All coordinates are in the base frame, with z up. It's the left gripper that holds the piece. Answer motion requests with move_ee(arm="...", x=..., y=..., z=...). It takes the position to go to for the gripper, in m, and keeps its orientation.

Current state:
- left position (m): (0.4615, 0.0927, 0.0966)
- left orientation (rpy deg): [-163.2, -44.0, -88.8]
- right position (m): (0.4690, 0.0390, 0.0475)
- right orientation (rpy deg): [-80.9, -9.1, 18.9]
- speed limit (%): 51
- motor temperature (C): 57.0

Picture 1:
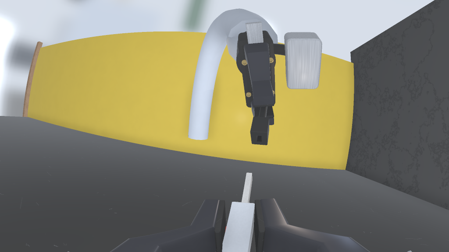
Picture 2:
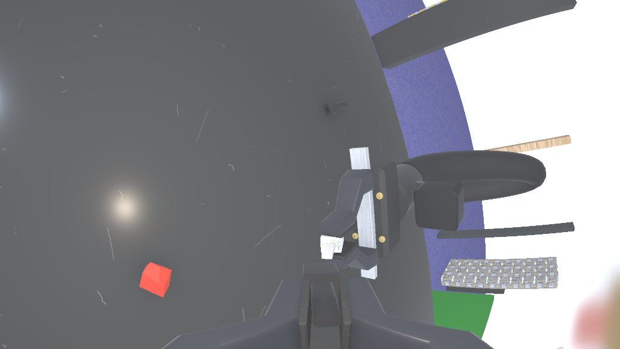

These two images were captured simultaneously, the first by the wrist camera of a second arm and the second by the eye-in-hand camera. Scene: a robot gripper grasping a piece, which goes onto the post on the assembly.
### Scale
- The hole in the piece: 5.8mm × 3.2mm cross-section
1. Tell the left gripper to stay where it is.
move_ee(arm="left", x=0.4615, y=0.0927, z=0.0966)
